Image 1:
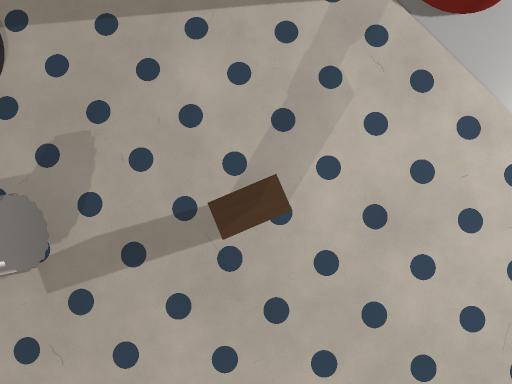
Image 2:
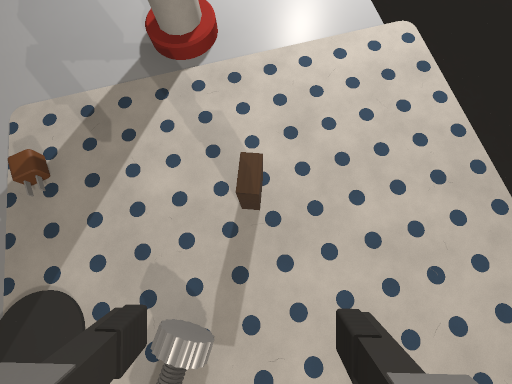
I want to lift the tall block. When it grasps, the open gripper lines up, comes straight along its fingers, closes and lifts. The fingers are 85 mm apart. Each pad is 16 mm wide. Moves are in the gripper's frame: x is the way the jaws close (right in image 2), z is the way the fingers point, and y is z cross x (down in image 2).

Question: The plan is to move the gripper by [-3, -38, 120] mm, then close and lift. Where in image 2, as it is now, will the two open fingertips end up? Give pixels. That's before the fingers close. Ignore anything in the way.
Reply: [204, 218] and [295, 219]

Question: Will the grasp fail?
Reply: Yes
